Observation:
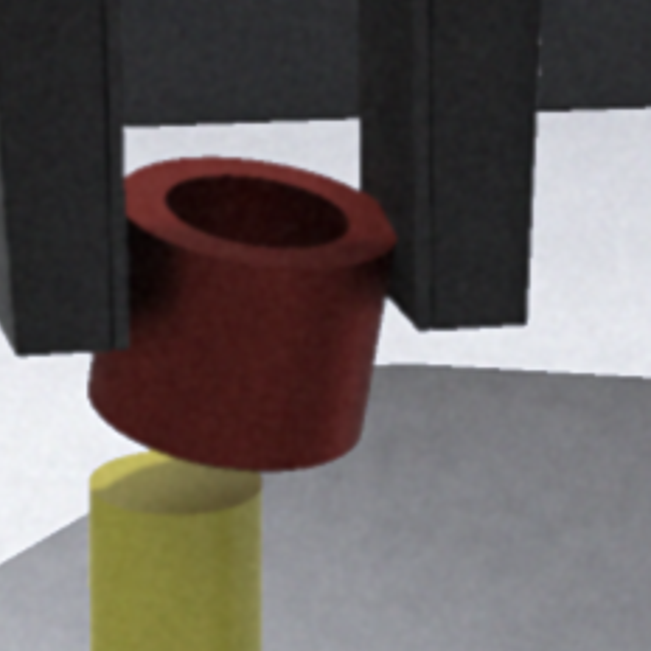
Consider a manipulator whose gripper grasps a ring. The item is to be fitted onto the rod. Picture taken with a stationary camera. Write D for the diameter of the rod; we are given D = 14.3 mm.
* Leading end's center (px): [223, 411]
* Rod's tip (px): [175, 481]
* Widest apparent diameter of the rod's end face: 175 px
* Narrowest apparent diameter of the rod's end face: 66 px
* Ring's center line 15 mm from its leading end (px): [251, 243]
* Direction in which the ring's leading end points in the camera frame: [-0.09, 0.91, 0.40]
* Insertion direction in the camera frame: [0.05, 0.94, 0.33]
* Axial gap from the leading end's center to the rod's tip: 7 mm

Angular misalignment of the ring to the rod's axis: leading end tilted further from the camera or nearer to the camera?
Further

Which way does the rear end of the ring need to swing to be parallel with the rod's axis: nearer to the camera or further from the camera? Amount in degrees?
Further, 3°

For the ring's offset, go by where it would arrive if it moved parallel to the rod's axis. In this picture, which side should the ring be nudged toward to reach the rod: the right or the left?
It should be nudged toward the left.

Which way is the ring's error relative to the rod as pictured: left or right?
Right
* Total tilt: 9°
